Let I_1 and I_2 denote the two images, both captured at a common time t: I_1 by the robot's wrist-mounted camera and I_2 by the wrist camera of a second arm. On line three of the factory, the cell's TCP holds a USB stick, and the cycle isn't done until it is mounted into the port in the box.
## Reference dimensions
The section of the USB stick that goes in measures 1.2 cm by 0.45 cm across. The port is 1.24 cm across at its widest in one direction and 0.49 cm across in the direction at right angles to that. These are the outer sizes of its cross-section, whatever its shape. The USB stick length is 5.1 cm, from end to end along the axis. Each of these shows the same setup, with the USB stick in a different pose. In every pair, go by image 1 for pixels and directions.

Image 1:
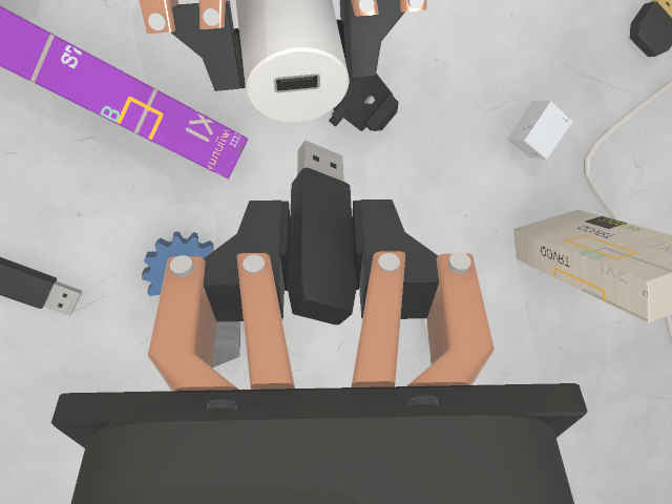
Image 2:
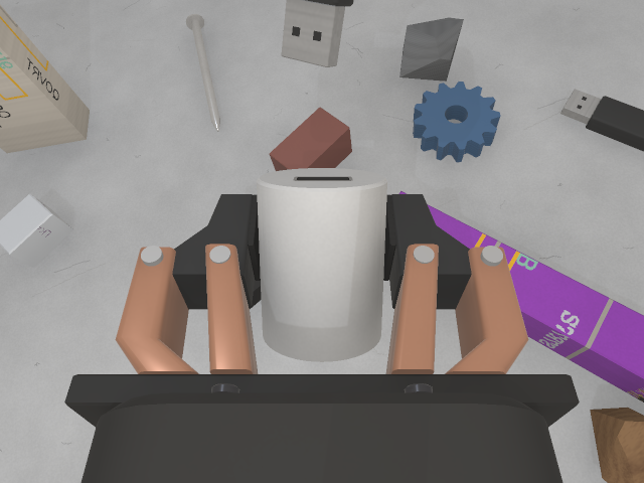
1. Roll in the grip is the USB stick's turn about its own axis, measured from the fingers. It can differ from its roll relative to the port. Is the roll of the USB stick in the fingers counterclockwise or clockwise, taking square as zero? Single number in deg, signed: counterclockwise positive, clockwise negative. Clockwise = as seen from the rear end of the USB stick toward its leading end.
-29
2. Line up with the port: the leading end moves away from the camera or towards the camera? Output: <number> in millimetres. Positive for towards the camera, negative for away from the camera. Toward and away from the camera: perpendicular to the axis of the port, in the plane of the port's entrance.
-0.4
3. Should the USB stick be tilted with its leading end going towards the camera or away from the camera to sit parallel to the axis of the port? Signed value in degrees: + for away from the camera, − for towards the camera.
-13
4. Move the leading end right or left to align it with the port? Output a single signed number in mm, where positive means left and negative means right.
3.2
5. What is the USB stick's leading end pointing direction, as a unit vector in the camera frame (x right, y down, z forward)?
[-0.03, -0.81, 0.59]

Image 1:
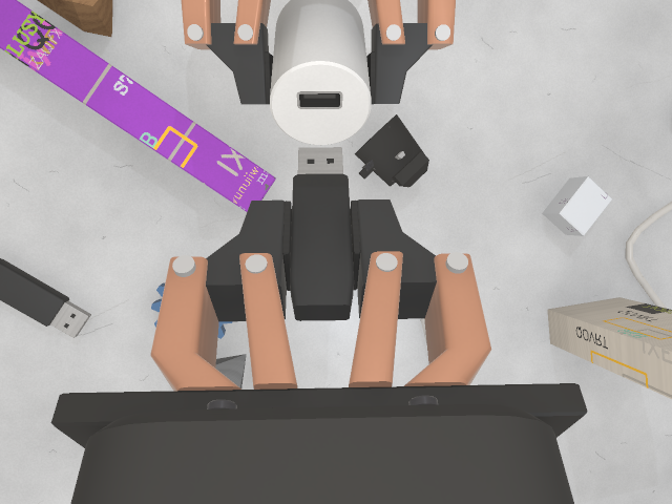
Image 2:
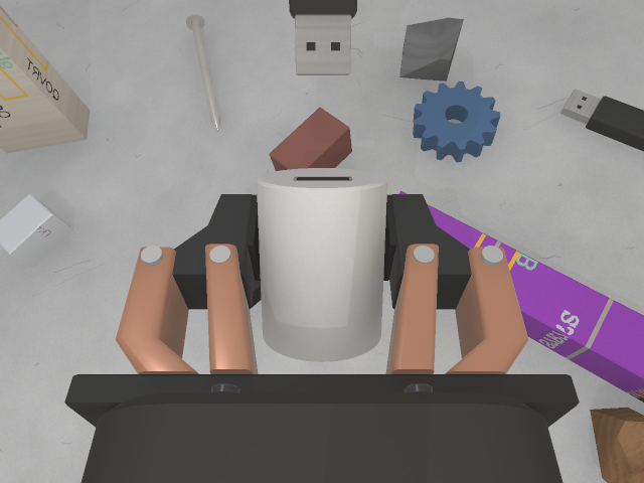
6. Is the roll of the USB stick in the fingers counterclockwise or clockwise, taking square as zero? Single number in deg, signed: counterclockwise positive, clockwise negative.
0
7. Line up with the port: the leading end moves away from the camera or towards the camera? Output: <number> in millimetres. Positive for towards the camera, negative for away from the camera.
0.0
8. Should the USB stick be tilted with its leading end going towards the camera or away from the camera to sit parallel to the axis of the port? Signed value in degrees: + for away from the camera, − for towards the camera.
0
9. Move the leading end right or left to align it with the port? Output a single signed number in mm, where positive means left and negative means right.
0.0
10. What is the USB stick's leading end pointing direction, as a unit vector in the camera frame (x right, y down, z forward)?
[-0.03, -0.81, 0.59]

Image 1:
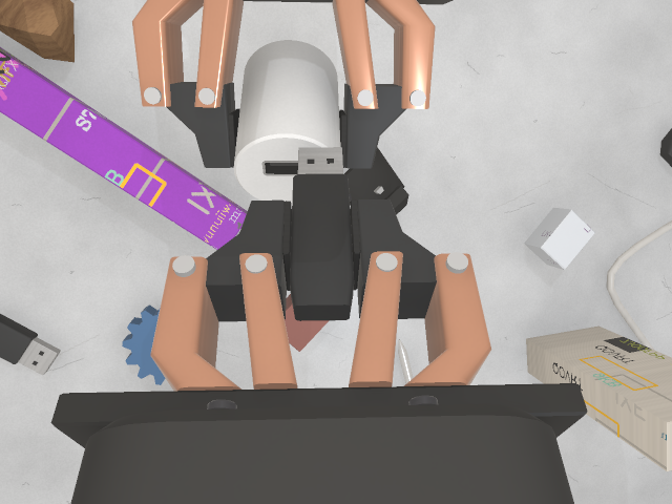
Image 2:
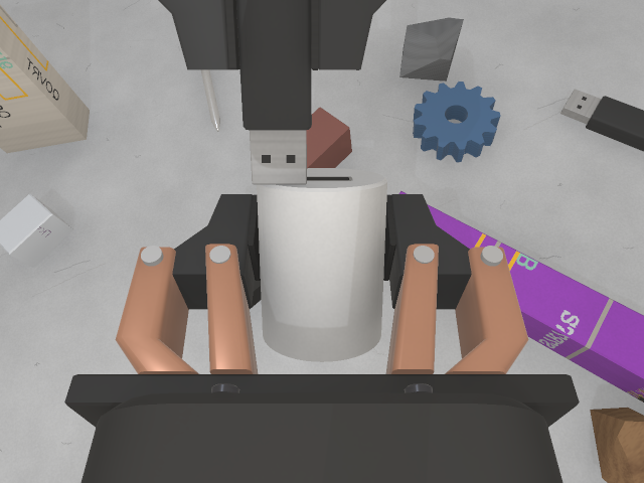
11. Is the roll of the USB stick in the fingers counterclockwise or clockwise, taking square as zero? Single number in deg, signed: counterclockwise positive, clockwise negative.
0
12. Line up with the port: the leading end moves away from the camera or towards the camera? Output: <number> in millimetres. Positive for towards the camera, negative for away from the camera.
-7.0
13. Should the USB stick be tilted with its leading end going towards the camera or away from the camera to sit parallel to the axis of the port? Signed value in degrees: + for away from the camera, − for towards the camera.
-4
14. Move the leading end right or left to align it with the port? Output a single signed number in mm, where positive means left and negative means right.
9.4
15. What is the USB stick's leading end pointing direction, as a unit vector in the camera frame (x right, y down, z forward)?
[-0.03, -0.81, 0.59]

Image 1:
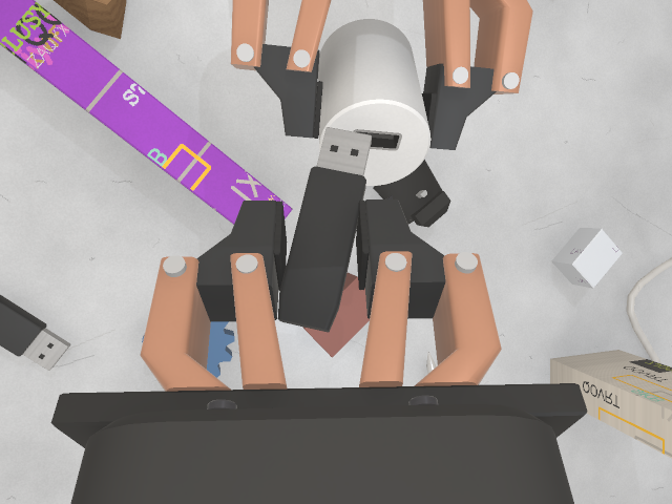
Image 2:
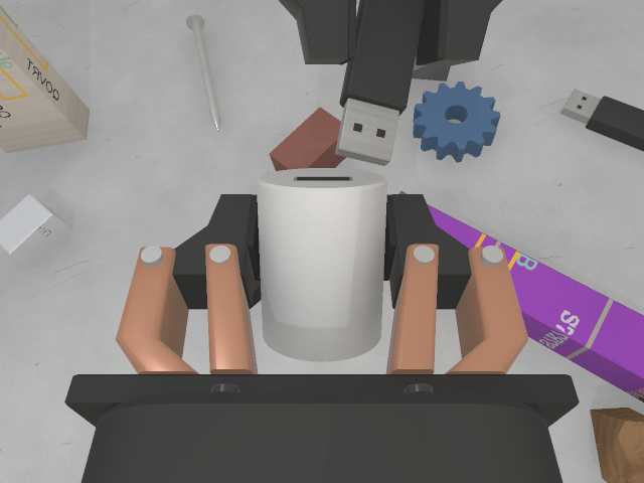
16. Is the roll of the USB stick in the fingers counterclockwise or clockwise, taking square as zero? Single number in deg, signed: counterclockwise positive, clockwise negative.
3
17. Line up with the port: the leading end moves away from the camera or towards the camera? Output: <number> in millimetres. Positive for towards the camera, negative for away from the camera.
-7.6
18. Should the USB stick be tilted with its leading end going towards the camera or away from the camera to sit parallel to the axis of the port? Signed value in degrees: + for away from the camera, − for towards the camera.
22
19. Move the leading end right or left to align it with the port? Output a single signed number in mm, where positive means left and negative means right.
-7.1
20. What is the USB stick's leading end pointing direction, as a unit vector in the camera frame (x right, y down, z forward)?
[0.22, -0.95, 0.23]
